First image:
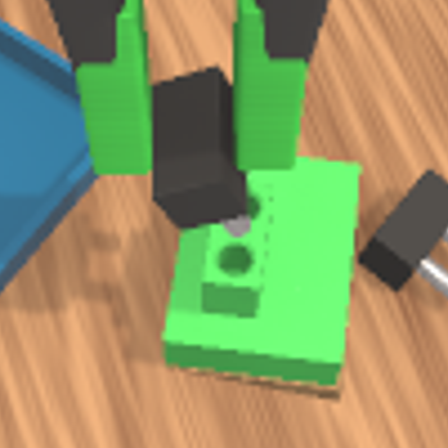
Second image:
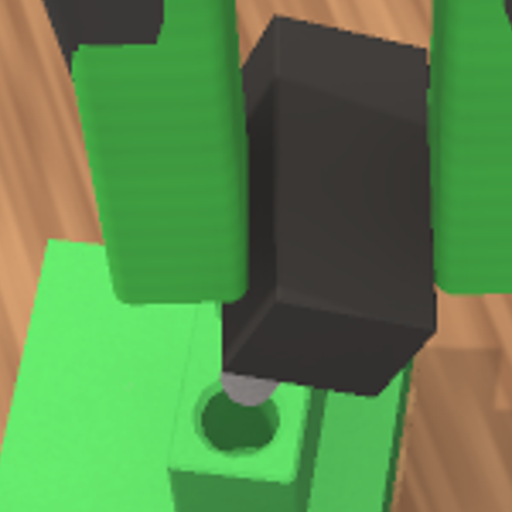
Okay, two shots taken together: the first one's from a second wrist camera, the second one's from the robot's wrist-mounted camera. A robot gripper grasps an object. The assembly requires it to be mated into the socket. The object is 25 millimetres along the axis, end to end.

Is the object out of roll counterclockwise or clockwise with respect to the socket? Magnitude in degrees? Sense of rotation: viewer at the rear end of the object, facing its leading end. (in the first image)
10 degrees counterclockwise

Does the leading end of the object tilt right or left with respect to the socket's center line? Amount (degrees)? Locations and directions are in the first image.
23 degrees right

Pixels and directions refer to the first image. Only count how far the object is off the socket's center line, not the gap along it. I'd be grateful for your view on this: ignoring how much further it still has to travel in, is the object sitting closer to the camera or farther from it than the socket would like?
farther

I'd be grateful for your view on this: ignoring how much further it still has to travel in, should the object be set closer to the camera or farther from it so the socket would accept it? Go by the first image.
closer
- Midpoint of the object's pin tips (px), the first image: (238,200)
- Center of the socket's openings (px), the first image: (238,231)
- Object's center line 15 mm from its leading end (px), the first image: (207,158)
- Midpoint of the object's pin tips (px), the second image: (246,317)
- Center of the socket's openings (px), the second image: (250,357)
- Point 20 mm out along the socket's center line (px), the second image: (238,230)
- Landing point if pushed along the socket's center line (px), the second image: (251,373)
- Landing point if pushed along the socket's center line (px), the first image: (237,224)
